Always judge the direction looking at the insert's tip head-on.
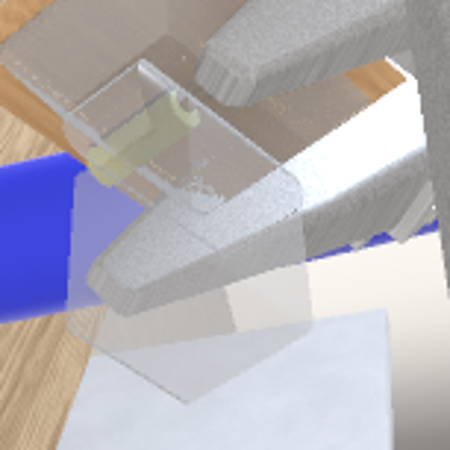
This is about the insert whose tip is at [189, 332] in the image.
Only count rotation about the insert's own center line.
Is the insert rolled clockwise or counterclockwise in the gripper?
clockwise

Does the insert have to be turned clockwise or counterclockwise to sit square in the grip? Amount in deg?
counterclockwise, 24°
